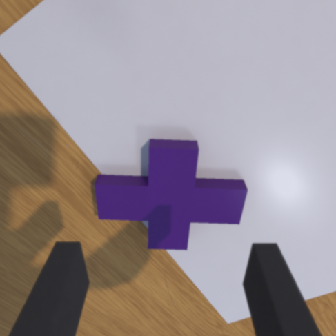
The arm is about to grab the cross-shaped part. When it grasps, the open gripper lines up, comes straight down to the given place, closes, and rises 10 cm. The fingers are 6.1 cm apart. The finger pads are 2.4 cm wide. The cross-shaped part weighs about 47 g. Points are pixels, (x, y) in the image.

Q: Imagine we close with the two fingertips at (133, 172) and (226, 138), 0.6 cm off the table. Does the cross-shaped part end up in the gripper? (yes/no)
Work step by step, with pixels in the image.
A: Way in: a finger hits the cross-shaped part at (129, 194).
Answer: no
